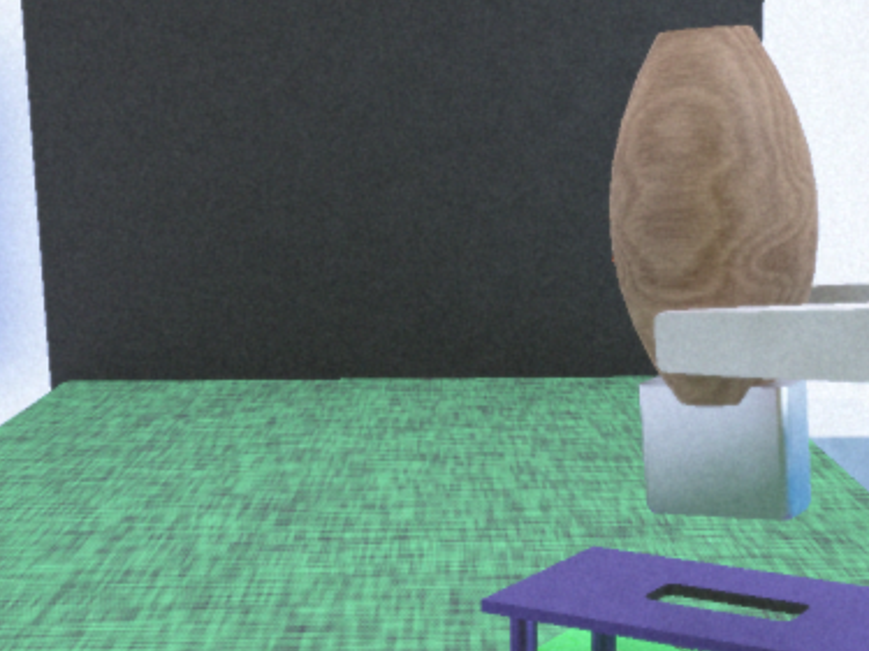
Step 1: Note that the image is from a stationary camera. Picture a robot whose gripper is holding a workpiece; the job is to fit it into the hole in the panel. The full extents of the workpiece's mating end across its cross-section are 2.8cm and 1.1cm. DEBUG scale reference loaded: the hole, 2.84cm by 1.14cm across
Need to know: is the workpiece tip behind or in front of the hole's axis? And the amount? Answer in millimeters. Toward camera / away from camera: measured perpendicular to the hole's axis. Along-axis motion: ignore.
0.1 mm behind
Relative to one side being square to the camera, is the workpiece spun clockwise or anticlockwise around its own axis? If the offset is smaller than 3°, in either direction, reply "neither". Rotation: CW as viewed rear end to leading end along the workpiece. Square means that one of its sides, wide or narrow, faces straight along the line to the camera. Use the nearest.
Clockwise
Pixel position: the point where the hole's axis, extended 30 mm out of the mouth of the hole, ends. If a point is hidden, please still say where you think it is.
(731, 435)
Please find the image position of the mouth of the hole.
(726, 601)
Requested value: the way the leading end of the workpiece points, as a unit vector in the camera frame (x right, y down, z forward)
[0.07, 0.97, 0.23]
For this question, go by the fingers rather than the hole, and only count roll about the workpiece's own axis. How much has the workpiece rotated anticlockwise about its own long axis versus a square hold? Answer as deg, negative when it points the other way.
0
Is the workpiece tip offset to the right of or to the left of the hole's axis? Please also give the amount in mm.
0.2 mm left
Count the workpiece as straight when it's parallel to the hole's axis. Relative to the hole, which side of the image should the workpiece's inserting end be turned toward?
Left
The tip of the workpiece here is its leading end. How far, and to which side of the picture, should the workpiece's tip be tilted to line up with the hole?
4° to the left
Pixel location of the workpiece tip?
(728, 509)
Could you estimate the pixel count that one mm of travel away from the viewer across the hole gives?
1.7
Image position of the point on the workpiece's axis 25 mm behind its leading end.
(721, 367)
